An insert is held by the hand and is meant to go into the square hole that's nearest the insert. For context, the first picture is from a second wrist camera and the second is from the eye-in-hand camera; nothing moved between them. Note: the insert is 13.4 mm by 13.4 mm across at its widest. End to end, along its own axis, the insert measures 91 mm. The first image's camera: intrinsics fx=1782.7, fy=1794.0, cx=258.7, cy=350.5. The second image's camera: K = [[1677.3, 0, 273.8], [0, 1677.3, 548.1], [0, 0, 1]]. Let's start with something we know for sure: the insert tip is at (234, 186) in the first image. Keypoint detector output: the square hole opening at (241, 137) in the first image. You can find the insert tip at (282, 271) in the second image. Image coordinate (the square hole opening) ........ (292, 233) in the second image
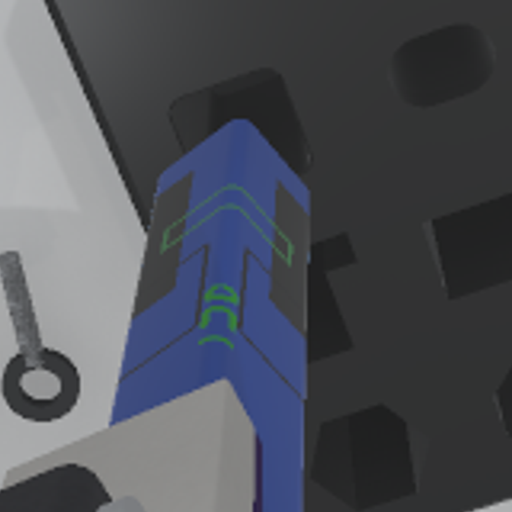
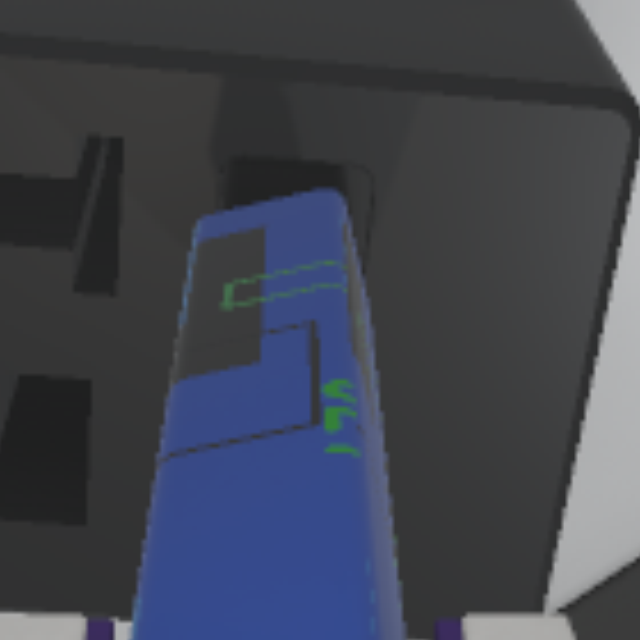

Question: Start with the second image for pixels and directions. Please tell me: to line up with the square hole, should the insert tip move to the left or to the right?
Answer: Right
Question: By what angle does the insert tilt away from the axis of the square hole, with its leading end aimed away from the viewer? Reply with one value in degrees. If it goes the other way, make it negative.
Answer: 3
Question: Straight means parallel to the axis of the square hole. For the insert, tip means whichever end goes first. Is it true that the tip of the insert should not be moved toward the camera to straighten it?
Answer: No
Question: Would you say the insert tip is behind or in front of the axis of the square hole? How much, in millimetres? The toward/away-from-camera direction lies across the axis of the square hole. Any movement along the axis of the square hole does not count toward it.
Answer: 1 mm in front
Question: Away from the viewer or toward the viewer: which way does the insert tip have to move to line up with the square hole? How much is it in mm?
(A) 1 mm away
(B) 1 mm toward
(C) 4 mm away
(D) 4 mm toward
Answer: A
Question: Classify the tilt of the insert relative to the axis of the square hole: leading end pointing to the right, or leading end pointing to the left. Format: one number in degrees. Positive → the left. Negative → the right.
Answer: 0
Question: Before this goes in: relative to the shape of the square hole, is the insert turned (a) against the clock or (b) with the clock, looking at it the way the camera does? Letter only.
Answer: a
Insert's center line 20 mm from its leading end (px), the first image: (225, 264)
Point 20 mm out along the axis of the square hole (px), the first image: (240, 202)
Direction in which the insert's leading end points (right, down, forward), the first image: [0.03, -0.49, 0.87]
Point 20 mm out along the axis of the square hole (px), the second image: (294, 321)
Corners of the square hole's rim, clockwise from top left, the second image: (223, 155), (374, 168), (357, 308), (213, 296)
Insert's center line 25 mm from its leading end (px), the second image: (281, 386)
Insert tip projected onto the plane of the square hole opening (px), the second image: (282, 221)
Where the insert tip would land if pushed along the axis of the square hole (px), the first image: (235, 148)
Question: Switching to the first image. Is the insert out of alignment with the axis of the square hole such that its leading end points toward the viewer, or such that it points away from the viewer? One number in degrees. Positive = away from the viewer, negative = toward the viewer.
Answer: -2
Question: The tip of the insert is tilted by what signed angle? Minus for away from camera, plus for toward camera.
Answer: +2°
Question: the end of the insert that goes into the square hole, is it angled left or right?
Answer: right
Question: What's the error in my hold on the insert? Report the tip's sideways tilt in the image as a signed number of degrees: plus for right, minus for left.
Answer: 2°
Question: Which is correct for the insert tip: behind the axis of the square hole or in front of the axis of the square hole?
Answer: Behind
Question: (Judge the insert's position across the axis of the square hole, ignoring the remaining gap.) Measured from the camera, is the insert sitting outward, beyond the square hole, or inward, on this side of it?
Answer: Outward
